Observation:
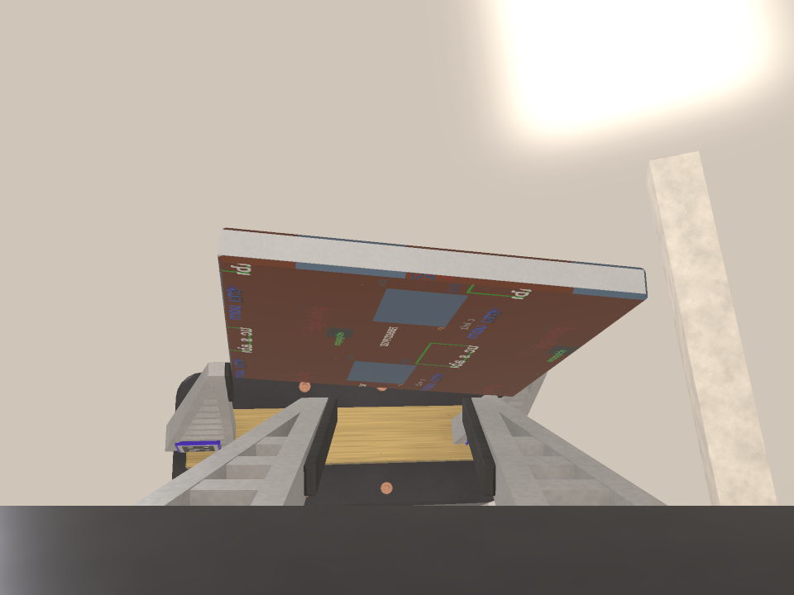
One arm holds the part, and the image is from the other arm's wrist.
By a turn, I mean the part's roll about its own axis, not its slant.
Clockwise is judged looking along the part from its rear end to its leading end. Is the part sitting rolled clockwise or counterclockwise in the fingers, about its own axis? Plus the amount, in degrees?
counterclockwise, 5°

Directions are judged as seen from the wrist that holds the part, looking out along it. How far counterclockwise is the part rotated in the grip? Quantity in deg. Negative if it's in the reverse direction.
5
